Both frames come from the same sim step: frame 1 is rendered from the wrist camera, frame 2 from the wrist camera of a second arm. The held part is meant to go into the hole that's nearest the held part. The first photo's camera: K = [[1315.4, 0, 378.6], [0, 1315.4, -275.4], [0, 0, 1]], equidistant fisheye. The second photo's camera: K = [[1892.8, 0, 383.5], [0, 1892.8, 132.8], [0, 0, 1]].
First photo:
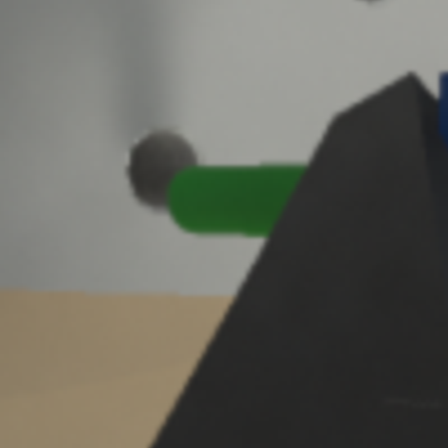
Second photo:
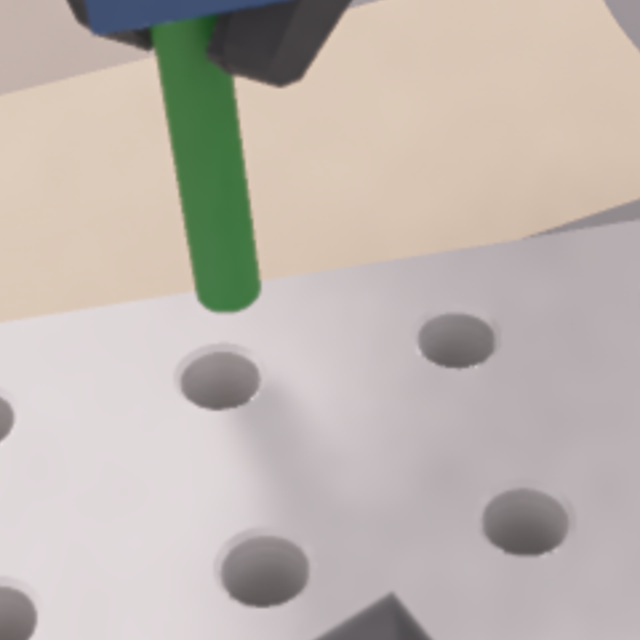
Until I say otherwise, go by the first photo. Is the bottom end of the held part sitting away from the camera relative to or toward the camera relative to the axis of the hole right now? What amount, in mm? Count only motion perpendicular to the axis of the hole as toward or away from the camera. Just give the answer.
Toward, 1.3 mm
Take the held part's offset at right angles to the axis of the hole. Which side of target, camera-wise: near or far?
Near.
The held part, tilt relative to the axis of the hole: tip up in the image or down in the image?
Down
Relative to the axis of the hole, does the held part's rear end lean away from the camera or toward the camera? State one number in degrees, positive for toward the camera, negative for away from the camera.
-3.2
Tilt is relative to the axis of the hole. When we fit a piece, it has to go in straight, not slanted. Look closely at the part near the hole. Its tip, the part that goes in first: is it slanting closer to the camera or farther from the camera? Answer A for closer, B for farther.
A
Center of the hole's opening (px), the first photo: [166, 170]
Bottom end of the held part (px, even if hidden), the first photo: [192, 200]
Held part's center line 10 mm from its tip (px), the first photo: [268, 200]
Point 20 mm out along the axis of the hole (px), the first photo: [300, 186]
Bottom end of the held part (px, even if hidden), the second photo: [229, 292]
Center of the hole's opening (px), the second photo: [220, 376]
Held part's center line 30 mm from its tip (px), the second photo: [186, 12]
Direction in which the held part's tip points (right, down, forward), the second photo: [0.04, 0.72, 0.69]
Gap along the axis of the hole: 7.3 mm
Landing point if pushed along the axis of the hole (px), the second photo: [233, 356]
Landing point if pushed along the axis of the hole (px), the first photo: [149, 193]
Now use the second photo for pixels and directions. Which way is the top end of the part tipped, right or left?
It's tipped left.
